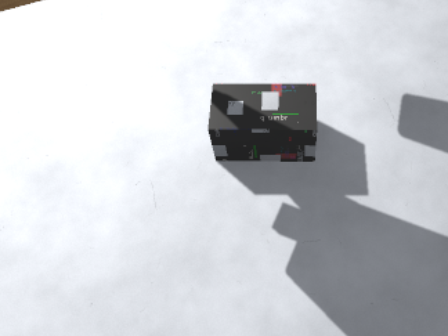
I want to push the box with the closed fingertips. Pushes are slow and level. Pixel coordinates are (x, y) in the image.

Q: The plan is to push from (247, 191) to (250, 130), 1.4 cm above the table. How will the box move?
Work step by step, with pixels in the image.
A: In the image, it goes mostly up.
The center of mass is at (264, 123). Projected to the push's height, it's at (265, 130).
The push's line passes left of the center of mass.
Pushing up, left of the center of mass, turns it clockwise.
Answer: It slides, and turns clockwise by about 30° (seen from above).
